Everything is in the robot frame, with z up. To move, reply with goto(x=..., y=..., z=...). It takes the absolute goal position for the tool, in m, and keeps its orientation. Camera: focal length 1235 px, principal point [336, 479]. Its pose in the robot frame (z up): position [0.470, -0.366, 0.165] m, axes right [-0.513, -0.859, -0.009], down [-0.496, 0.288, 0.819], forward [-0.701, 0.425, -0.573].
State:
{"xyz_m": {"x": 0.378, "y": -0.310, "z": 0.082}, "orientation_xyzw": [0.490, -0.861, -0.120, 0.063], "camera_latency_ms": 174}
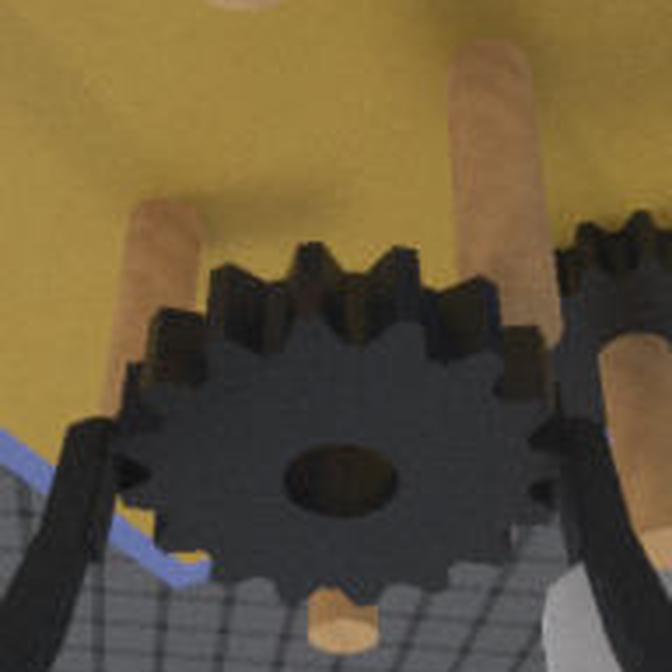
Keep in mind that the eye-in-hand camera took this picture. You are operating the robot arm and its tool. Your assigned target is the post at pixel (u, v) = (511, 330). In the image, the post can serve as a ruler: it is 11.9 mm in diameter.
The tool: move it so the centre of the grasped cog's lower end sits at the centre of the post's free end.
goto(x=0.364, y=-0.325, z=0.067)

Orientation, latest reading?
[0.490, -0.861, -0.120, 0.063]
